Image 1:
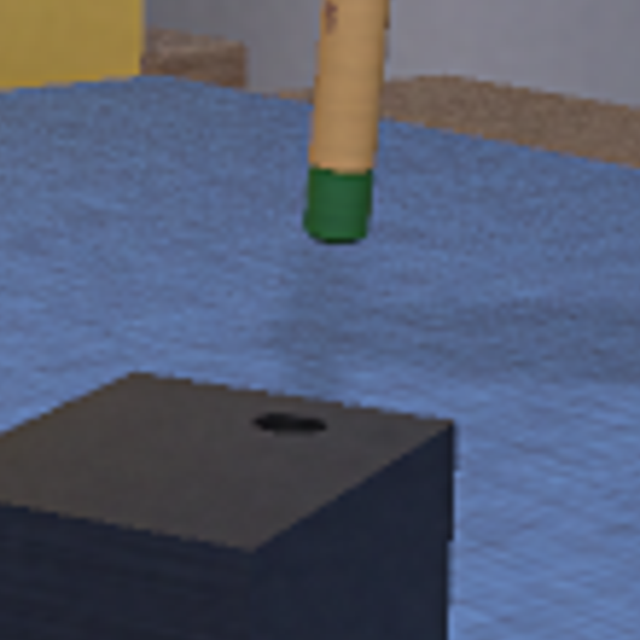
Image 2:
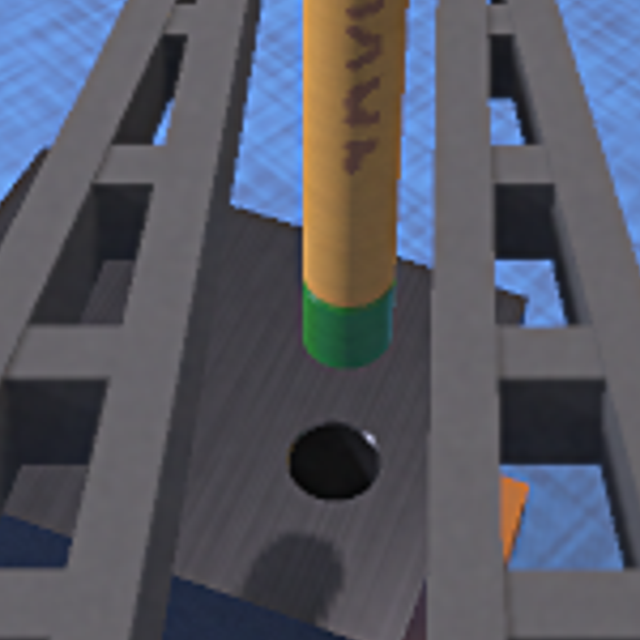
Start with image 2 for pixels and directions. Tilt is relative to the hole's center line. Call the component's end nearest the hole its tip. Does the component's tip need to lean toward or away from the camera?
It needs to lean toward the camera.
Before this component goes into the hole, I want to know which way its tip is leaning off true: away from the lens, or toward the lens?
Away from the lens
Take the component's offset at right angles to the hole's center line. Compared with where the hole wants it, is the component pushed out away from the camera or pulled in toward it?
Pulled in
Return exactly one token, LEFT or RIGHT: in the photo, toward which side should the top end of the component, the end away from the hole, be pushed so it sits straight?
RIGHT
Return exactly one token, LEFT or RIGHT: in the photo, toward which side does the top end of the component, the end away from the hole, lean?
LEFT
